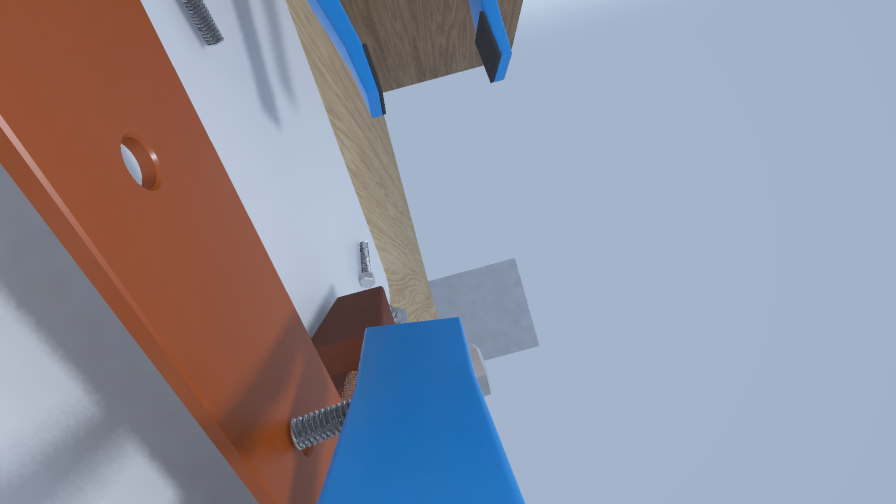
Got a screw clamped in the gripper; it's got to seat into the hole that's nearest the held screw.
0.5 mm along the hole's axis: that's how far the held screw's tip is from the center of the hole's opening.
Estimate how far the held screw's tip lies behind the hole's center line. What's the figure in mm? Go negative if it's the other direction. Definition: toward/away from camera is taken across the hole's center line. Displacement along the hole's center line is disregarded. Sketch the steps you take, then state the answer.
Leading end at (295, 434), hole at (305, 436)
Gap along the axis ≈ 0.5 mm
Pushed straight in, it lands at (292, 435)
Its miss has a component of 12.7 px toward the viewer
Scale that way ≈ 2.0 px/mm
Offset = 12.7 / 2.0 = 6.4 mm
=> -6.4
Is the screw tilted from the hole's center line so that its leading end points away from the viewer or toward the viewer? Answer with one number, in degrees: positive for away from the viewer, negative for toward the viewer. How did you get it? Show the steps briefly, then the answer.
If it were straight, the screw would be seen about 68° from end-on
It's seen about 74° from end-on
Its tail end leans 74 - 68 = 6° away from the viewer, so its leading end points toward the viewer
=> -6
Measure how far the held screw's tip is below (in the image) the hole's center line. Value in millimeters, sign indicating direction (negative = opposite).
-0.7
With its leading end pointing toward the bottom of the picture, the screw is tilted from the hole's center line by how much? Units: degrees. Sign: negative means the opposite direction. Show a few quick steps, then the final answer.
Leading end at (295, 434)
30 mm back along its center line: (446, 380)
If it were straight, that would be at (450, 392)
The difference has a component of 13.5 px toward the top of the picture
At about 5.42 px/mm, that's 13.5 / 5.42 = 2.5 mm
Its tail end leans asin(2.5 / 30) = 5° that way, so its leading end points toward the bottom of the picture
=> 5
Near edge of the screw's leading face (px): (290, 435)
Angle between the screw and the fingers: 98°
